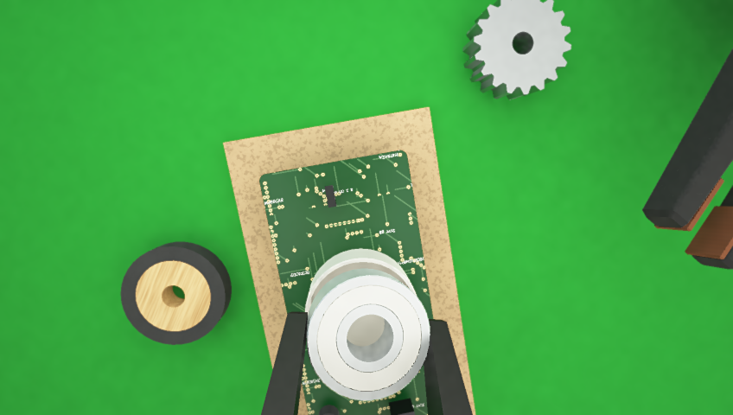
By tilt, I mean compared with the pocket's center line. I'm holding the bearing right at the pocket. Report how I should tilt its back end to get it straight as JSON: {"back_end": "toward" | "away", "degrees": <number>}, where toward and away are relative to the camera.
{"back_end": "away", "degrees": 6}

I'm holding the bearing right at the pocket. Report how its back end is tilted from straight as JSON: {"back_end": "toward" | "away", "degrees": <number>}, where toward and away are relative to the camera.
{"back_end": "toward", "degrees": 6}

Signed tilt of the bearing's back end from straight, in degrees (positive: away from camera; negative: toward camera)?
-6°

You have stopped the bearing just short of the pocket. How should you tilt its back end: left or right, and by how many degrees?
Left, 6°

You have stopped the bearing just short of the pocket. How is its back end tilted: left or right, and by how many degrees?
Right, 6°
